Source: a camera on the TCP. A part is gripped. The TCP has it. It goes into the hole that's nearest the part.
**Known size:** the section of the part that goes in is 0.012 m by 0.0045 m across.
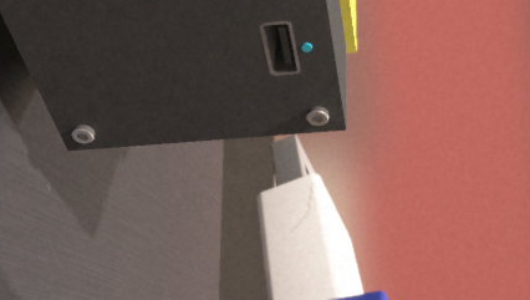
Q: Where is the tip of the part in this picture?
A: (295, 162)

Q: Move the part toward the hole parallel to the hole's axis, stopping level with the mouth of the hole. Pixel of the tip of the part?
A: (302, 47)

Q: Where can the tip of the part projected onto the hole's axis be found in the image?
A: (268, 163)

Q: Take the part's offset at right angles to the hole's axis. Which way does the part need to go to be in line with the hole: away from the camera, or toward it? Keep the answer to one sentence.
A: It needs to go away from the camera.

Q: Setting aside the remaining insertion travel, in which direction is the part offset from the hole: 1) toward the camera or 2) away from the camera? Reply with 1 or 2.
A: 1

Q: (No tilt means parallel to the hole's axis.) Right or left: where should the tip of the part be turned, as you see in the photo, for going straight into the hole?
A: right

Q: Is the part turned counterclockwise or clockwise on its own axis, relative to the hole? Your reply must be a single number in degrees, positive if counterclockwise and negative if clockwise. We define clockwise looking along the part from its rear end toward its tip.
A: +11

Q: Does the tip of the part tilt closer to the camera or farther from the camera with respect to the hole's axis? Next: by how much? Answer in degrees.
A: farther, 6°

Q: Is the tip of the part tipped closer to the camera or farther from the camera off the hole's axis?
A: farther

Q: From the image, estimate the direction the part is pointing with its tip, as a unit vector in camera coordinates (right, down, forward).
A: [-0.17, -0.51, 0.84]

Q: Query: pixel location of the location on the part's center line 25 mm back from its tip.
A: (317, 289)

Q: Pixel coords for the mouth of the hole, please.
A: (280, 49)
